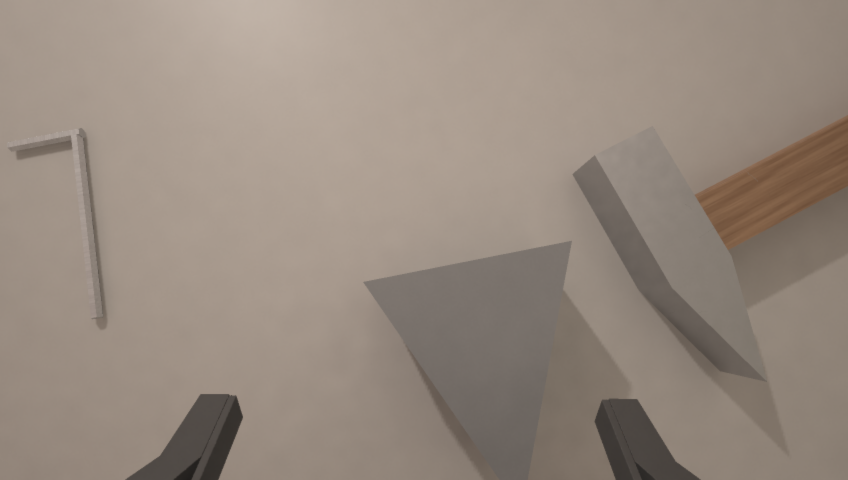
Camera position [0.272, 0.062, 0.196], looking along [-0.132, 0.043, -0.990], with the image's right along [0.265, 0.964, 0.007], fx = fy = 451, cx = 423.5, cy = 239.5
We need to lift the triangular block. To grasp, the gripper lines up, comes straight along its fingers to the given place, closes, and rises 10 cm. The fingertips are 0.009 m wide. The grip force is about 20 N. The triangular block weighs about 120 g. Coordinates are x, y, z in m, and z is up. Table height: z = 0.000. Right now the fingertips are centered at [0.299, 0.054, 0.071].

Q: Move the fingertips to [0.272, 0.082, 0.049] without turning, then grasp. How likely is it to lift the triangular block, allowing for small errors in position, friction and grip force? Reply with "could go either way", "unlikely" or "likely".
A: unlikely
